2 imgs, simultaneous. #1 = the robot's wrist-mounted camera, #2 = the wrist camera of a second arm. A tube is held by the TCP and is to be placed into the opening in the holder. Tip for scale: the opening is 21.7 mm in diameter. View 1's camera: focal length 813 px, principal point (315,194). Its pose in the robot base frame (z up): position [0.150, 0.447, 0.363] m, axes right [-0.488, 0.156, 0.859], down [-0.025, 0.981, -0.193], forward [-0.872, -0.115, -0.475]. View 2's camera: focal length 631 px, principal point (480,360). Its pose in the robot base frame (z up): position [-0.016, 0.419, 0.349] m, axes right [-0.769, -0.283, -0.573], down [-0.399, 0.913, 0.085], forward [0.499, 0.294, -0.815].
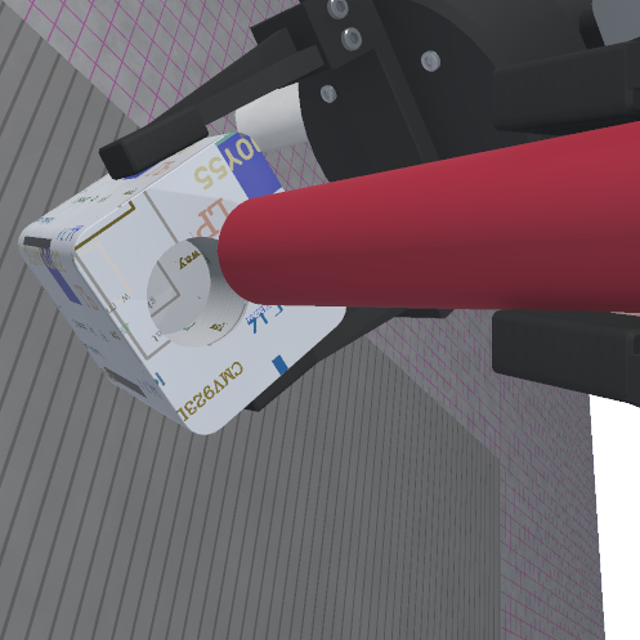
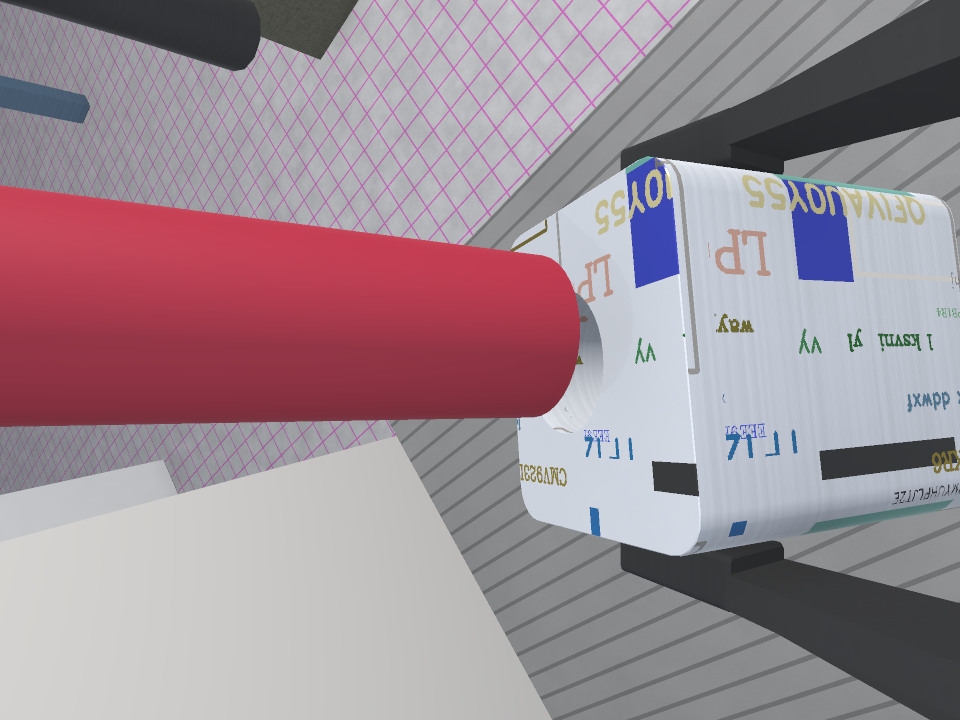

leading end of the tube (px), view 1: (266,250)
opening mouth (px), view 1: (200,292)
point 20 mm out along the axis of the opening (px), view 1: (244,301)
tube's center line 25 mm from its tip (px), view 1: (343,243)
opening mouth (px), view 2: (562,361)
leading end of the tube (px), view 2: (530,336)
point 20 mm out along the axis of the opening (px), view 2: (436,364)
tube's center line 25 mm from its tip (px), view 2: (335,325)
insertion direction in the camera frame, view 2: [0.92, -0.02, 0.40]
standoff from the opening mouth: 11.4 mm
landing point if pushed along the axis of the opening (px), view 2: (606,336)
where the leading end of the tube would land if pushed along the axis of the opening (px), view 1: (240,248)
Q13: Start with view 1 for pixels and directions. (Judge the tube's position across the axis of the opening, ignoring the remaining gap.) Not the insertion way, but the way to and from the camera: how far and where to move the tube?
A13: 7.1 mm closer to the camera
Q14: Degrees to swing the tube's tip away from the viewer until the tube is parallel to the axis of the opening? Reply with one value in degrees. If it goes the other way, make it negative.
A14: 3
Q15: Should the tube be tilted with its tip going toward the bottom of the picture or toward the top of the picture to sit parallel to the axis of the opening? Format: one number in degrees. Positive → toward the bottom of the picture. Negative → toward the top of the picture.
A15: -5
